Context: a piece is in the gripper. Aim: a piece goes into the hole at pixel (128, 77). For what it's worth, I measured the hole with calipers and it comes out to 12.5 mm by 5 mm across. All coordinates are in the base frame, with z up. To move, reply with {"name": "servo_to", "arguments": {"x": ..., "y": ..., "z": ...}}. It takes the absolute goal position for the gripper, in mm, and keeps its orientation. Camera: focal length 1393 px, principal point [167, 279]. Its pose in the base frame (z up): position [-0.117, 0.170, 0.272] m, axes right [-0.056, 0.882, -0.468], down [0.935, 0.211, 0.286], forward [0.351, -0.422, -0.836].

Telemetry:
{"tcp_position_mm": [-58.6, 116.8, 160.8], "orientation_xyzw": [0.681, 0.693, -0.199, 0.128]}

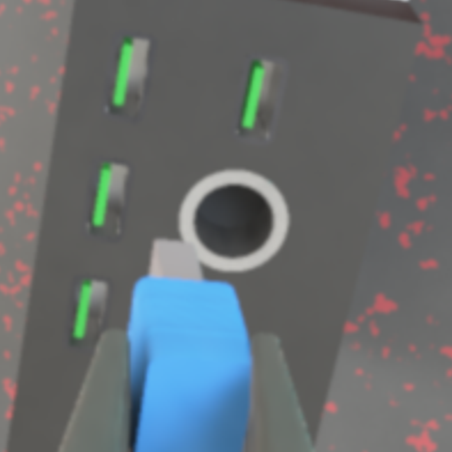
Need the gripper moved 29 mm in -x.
{"name": "servo_to", "arguments": {"x": -87.6, "y": 116.8, "z": 160.8}}
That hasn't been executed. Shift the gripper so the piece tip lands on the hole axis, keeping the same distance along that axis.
{"name": "servo_to", "arguments": {"x": -62.9, "y": 111.2, "z": 164.1}}
